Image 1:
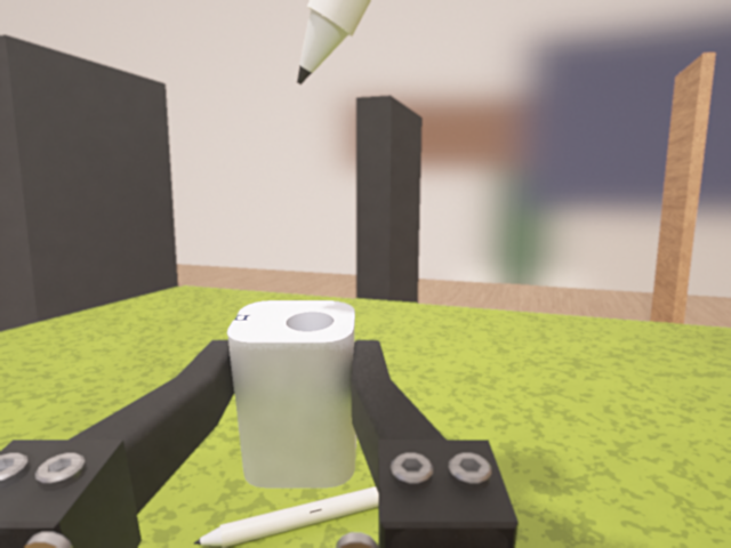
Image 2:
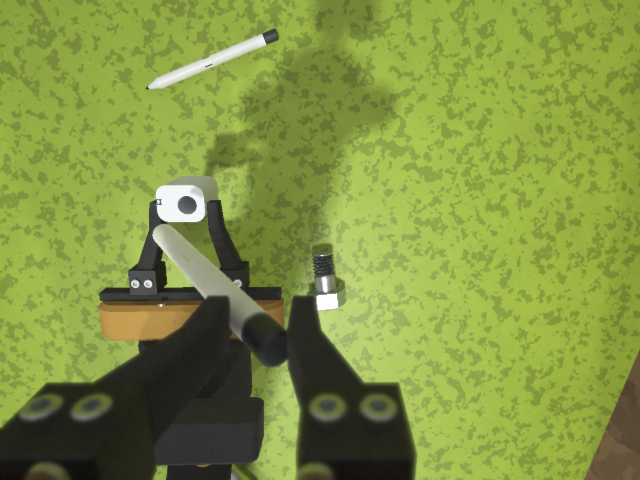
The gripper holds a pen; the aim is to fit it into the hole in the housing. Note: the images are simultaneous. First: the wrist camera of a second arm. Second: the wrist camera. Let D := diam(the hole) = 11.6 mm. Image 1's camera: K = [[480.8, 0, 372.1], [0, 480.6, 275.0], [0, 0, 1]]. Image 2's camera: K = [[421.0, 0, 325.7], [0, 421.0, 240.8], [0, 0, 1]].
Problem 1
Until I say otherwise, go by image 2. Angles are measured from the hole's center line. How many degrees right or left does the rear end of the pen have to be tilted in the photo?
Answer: 31° left.

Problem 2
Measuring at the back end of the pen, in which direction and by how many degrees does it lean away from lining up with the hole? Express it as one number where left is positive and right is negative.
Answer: -31°

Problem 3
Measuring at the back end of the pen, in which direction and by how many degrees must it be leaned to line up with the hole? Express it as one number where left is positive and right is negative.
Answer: +31°
